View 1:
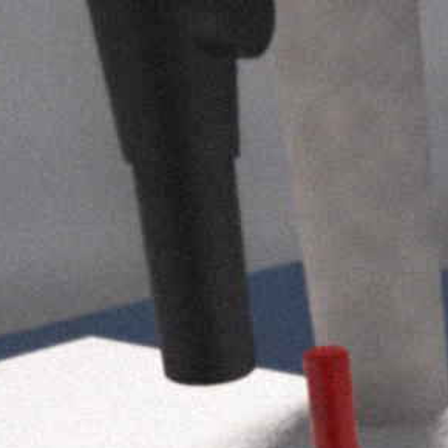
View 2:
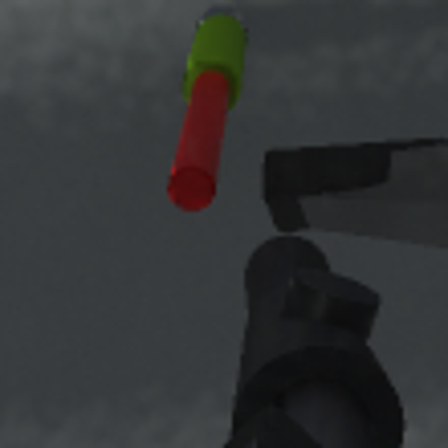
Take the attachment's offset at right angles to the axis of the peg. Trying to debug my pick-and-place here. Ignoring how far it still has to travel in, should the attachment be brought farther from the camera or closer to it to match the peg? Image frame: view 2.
Closer
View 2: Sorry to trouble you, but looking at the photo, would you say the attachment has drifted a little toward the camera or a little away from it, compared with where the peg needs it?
away
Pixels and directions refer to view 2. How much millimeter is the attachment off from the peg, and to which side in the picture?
13 mm to the right
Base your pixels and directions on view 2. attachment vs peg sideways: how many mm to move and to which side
13 mm, left
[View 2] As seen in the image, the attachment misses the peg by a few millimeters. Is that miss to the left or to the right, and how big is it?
To the right, 13 mm
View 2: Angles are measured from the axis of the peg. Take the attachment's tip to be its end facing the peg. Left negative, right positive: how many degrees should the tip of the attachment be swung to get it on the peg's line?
3°
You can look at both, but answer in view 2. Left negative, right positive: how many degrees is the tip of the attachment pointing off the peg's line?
-3°
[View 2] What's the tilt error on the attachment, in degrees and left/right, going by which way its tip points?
3° left
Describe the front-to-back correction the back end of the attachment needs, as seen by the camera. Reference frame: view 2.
Leaning away from the camera
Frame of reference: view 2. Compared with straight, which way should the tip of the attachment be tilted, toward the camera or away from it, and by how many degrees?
Toward the camera, 3°
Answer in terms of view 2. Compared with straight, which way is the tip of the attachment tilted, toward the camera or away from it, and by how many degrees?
Away from the camera, 3°
